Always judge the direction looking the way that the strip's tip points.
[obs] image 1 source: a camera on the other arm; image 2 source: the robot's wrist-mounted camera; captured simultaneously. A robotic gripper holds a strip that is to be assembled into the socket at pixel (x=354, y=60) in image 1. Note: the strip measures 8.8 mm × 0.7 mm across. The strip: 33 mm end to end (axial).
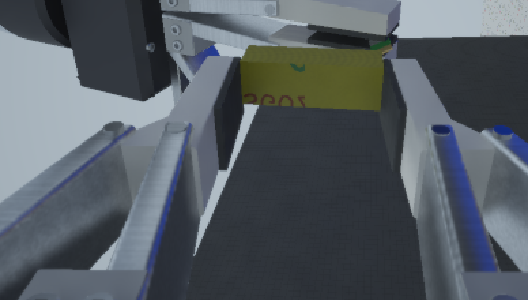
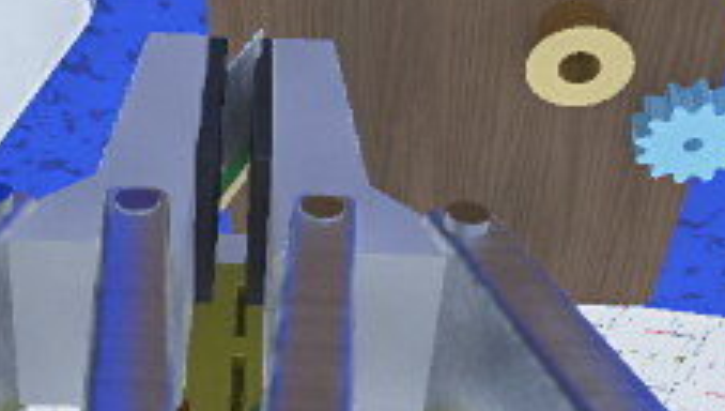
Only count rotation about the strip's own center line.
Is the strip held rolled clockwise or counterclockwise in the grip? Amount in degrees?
28° clockwise
